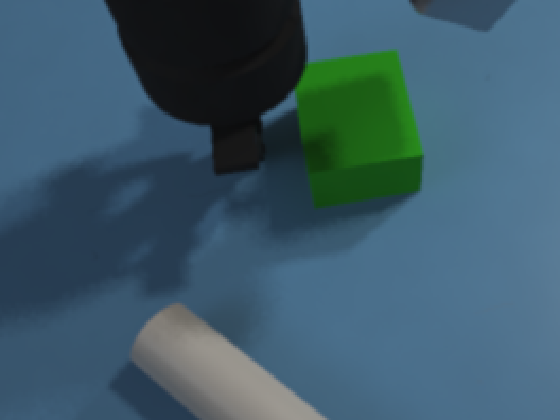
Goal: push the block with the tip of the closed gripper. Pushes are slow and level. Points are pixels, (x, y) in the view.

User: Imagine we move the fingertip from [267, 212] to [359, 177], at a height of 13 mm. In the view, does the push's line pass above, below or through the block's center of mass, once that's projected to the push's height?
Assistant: Below it

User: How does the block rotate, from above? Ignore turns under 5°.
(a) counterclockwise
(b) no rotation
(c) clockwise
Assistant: a
